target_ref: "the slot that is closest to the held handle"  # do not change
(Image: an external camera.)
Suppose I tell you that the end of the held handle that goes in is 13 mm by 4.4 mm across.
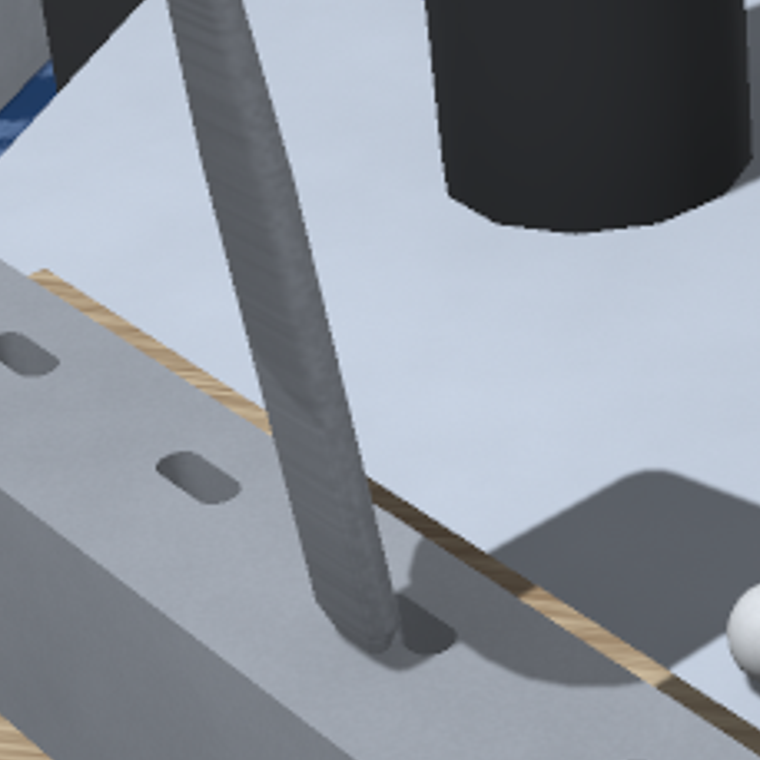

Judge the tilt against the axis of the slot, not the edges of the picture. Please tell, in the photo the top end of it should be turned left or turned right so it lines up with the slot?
right

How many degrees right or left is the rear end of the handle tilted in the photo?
5° left.

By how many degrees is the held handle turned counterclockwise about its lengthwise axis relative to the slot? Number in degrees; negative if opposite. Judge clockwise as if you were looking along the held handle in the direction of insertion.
0

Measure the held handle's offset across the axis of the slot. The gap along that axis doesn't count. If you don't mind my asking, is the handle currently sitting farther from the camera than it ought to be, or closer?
closer

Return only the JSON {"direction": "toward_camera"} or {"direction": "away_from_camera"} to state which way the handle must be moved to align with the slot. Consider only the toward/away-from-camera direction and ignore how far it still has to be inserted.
{"direction": "away_from_camera"}

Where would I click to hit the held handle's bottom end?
(364, 637)

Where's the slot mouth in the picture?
(408, 623)

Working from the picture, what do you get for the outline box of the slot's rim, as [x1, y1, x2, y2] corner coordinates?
[360, 592, 456, 655]

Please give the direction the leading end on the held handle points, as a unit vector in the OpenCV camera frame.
[0.09, 0.89, 0.46]

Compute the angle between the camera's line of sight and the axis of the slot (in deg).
53°

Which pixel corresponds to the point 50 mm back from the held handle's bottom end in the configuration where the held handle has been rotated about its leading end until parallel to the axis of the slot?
(313, 242)

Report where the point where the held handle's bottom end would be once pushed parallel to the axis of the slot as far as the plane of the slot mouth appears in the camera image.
(366, 648)
